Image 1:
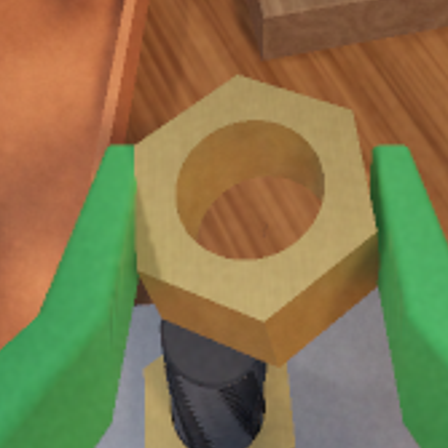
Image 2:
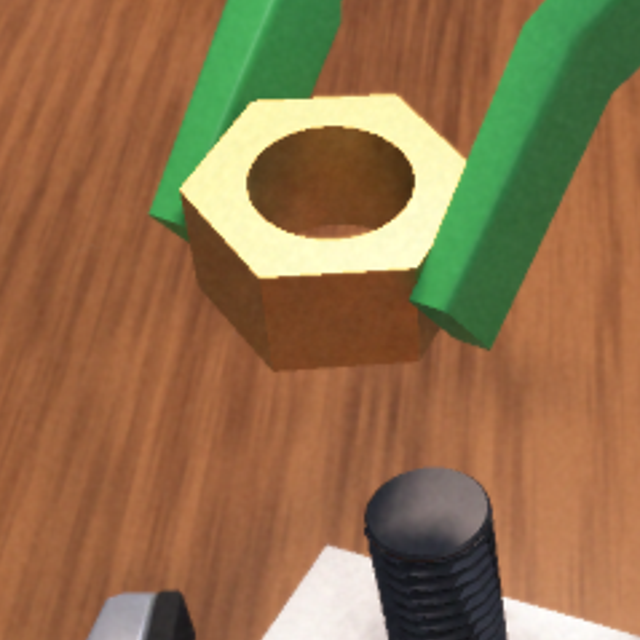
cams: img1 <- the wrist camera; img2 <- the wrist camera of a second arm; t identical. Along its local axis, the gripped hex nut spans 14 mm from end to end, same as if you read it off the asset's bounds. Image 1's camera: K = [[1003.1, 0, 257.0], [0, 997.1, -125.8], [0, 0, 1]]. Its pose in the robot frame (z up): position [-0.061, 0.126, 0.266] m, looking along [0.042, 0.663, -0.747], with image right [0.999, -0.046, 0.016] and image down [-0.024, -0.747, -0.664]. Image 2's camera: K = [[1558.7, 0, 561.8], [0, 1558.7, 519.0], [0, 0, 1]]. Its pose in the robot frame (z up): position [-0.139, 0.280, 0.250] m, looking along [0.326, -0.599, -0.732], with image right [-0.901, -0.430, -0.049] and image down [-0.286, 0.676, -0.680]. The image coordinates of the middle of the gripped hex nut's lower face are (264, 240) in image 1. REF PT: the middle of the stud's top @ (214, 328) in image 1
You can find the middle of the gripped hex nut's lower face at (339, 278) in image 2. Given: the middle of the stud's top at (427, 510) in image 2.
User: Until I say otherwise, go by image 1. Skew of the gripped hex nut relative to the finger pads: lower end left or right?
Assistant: Right
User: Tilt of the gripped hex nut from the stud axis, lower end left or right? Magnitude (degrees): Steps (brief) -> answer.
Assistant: Lower end at (264, 240)
10 mm back along its center line: (253, 201)
If it were straight, that would be at (266, 205)
The difference has a component of 12.7 px left
At about 8.87 px/mm, that's 12.7 / 8.87 = 1.4 mm
Its top leans asin(1.4 / 10) = 8° that way, so its lower end points right
=> Right, 8°
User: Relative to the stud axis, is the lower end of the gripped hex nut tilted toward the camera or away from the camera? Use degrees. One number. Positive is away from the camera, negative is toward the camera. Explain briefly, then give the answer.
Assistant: If it were straight, the gripped hex nut would be seen about 22° from end-on
It's seen about 25° from end-on
Its top leans 25 - 22 = 3° away from the camera, so its lower end points toward the camera
=> -3
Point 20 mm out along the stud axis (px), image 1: (211, 279)
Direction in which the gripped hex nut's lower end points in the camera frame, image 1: [0.13, 0.70, 0.70]
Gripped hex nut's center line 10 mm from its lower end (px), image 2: (333, 208)
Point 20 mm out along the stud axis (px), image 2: (407, 386)
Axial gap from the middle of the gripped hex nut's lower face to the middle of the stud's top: 33.0 mm
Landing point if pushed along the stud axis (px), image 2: (381, 493)
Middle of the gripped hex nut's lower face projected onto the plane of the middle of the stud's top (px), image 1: (259, 328)
